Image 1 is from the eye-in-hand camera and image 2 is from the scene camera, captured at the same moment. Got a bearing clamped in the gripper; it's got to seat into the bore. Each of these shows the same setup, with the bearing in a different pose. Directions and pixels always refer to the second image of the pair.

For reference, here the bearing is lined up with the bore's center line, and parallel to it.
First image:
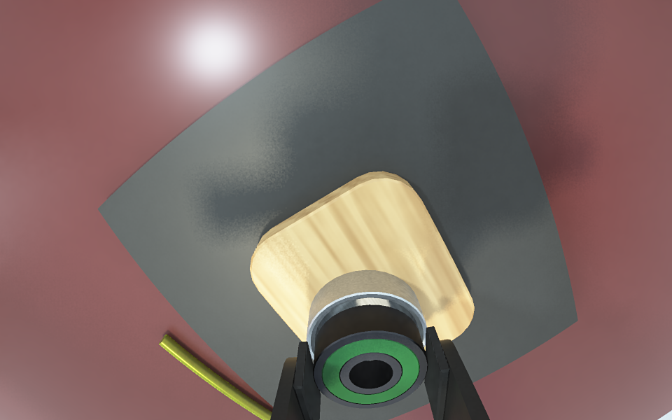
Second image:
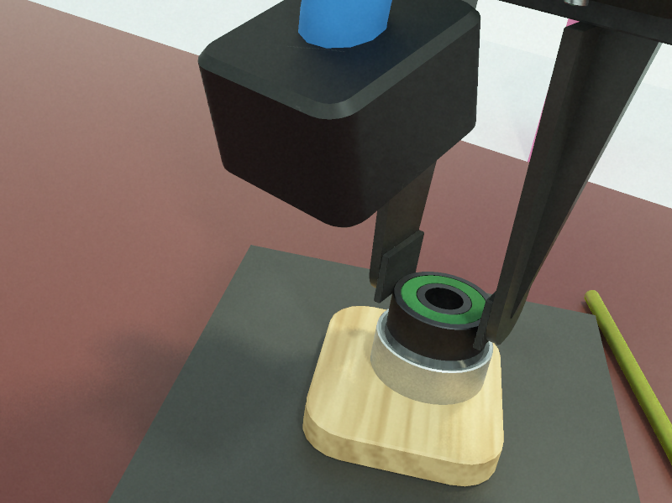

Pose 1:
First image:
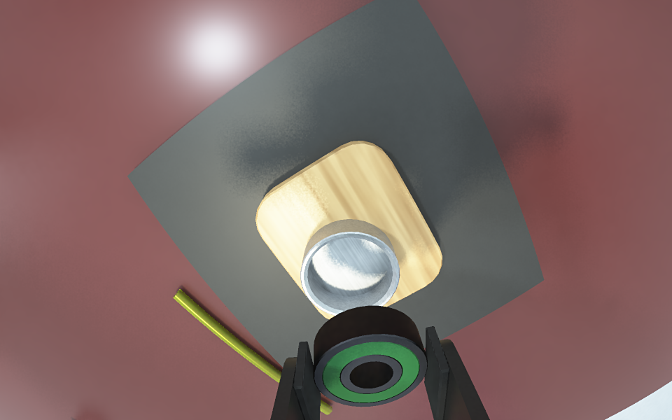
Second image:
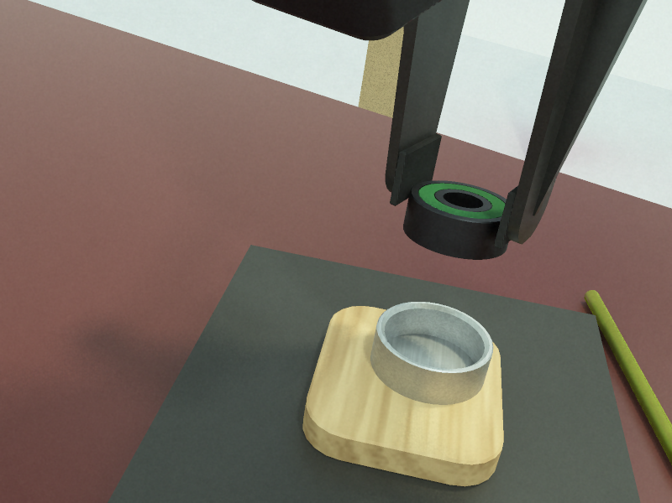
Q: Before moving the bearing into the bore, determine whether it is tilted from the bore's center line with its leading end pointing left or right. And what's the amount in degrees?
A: 1° right
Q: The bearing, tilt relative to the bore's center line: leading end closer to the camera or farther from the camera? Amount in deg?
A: 4° closer
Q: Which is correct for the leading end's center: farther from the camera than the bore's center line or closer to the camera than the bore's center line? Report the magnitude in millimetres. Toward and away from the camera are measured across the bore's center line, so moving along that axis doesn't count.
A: 5.6 mm farther
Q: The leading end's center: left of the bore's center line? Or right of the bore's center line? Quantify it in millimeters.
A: 1.3 mm left
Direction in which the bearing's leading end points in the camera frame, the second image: [-0.15, 0.89, 0.43]
